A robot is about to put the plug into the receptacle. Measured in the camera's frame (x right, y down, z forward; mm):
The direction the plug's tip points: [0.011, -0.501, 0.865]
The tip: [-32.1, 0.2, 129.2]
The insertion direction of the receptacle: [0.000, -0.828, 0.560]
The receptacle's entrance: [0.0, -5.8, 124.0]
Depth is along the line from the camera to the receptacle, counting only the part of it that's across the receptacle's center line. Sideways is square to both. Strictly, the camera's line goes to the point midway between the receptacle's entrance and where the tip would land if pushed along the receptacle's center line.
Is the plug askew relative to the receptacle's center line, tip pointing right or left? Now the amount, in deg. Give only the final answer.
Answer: 4° right
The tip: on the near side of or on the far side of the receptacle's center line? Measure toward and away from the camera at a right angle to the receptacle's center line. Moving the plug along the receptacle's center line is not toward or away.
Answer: Far side
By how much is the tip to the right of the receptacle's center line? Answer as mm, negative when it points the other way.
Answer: -31
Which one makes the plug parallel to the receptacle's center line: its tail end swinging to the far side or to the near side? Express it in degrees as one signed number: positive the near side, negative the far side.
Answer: -26
